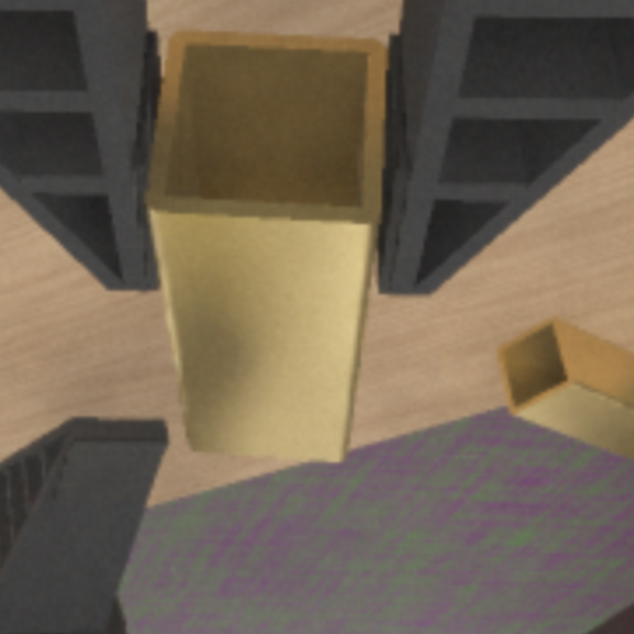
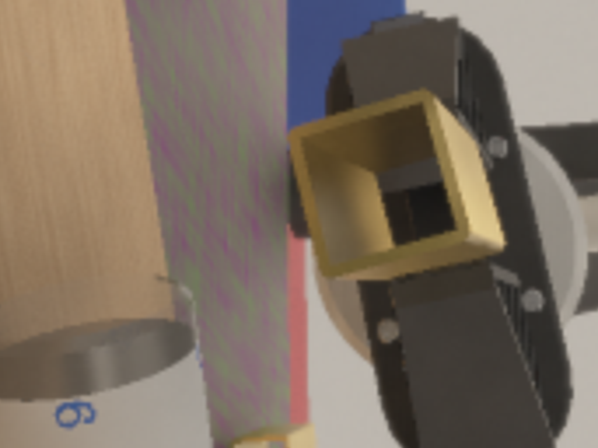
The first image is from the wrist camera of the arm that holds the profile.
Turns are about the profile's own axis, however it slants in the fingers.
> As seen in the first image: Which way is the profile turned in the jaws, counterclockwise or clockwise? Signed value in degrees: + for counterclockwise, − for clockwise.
-3
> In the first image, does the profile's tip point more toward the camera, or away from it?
away
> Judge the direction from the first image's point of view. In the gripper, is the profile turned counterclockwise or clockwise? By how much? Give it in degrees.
clockwise, 3°
